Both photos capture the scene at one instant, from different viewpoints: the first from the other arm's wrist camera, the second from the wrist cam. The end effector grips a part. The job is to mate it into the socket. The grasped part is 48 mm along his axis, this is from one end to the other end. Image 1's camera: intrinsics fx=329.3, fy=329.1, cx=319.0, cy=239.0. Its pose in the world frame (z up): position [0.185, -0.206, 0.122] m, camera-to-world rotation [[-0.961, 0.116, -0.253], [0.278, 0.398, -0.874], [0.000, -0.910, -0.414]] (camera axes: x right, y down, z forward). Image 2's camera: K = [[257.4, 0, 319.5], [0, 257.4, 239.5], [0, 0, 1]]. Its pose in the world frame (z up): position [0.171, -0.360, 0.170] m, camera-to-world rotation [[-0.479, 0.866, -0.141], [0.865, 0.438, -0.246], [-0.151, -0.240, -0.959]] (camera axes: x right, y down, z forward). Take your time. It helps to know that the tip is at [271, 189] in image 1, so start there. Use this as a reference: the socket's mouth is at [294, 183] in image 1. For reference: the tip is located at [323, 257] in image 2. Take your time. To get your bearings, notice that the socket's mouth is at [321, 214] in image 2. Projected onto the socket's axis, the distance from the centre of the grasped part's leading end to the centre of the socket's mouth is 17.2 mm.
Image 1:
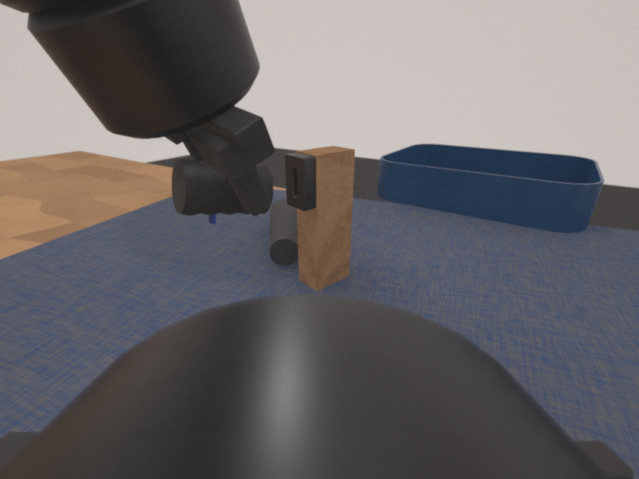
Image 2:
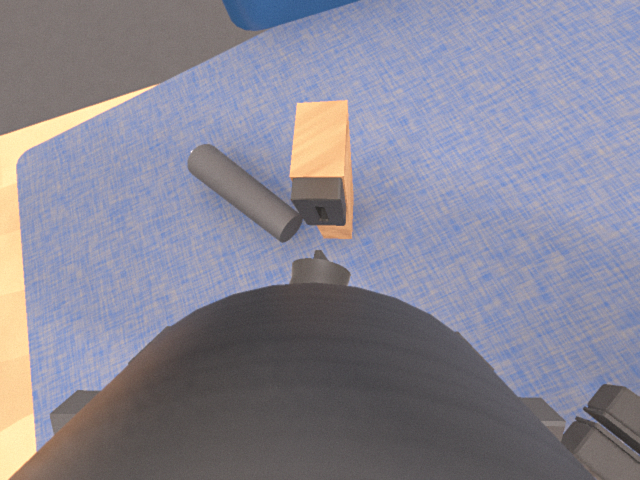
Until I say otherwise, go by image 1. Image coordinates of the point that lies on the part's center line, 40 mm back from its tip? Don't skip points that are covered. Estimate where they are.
[197, 187]

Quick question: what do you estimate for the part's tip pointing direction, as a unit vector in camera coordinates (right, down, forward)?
[0.77, -0.07, 0.63]

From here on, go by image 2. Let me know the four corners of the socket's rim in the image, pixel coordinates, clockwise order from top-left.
[314, 207], [322, 207], [327, 220], [320, 220]

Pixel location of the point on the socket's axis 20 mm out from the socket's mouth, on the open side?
[317, 264]

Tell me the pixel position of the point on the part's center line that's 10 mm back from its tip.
[319, 282]

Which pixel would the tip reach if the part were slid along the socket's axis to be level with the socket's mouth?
[326, 214]

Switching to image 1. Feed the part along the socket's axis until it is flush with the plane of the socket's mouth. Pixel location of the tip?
[296, 184]

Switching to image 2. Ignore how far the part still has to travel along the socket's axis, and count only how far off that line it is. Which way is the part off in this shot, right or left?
It's off to the right.

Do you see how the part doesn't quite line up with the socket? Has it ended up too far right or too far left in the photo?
It's ended up too far right.

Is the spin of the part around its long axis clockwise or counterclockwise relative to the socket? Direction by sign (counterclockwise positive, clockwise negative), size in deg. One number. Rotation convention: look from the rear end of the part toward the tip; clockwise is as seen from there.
9

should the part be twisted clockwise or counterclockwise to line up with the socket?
clockwise

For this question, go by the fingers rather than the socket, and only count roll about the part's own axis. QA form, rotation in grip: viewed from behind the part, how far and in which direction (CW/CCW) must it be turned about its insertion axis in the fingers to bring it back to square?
18° CW

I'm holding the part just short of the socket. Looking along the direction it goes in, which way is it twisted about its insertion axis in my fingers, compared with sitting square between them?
Counterclockwise

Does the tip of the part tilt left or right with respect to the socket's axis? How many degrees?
Right, 5 degrees

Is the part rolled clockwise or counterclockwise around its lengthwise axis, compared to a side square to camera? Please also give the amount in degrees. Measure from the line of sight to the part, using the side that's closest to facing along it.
Counterclockwise, 19 degrees

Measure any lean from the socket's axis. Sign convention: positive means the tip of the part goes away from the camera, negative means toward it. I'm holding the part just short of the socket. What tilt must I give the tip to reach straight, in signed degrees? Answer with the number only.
-11

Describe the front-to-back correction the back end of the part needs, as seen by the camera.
Leaning away from the camera

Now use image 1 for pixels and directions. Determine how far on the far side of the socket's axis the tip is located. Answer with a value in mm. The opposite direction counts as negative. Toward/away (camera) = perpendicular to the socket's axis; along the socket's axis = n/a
-1.8

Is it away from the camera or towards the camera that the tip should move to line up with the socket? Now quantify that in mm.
Away, 1.8 mm

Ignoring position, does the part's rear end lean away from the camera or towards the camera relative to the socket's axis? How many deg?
Towards, 1 degree
